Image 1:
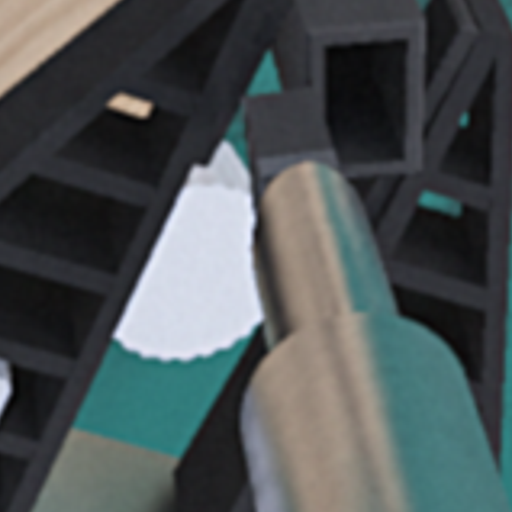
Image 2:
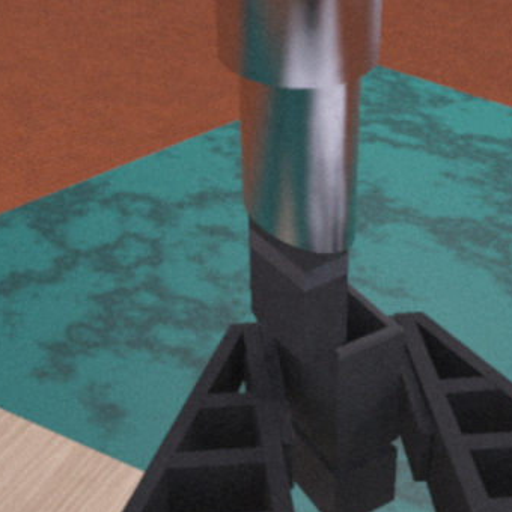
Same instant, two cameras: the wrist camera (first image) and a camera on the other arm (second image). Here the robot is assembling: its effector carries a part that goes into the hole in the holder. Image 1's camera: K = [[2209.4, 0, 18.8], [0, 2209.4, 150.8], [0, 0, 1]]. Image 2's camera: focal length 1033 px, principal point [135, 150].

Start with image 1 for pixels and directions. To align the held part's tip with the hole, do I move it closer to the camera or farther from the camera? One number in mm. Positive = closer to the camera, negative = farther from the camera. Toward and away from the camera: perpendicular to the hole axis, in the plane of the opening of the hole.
0
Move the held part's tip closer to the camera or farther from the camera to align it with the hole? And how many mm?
0 mm
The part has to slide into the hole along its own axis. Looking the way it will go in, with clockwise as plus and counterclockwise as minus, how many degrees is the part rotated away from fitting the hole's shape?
-3.3°
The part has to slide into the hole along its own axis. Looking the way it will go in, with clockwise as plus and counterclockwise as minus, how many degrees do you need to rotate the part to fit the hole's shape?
+3.3°
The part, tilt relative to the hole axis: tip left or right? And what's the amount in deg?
0.0°
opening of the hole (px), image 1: [365, 103]
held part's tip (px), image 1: [280, 139]
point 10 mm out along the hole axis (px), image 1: [388, 170]
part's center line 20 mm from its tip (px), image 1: [319, 284]
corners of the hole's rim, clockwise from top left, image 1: [323, 44], [408, 37], [406, 160], [323, 167]
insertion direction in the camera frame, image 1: [-0.04, -0.51, 0.86]
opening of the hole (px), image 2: [336, 309]
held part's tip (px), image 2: [297, 334]
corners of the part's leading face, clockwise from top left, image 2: [257, 321], [291, 306], [338, 347], [303, 364]
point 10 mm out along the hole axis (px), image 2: [337, 239]
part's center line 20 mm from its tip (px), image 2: [297, 183]
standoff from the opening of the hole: 1 mm
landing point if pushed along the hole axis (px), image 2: [297, 340]
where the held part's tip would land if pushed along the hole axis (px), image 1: [278, 134]
